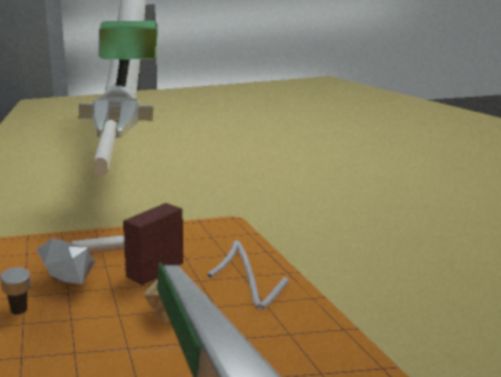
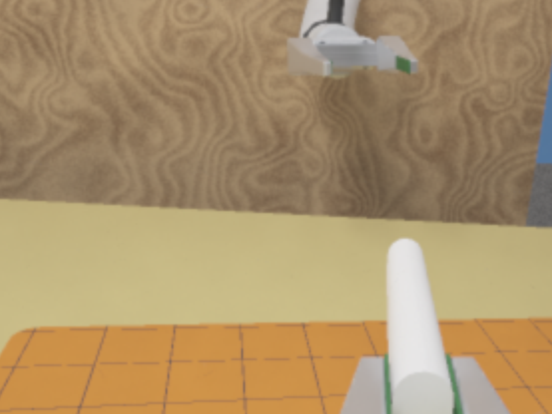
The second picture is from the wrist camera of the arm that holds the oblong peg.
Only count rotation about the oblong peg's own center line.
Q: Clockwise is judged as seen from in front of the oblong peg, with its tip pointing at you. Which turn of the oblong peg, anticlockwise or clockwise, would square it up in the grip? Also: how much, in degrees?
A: Clockwise, 5 deg

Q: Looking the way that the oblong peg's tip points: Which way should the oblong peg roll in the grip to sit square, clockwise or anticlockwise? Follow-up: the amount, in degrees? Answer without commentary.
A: Anticlockwise, 5 deg

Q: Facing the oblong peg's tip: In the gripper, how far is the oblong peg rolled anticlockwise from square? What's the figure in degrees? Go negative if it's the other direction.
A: 5
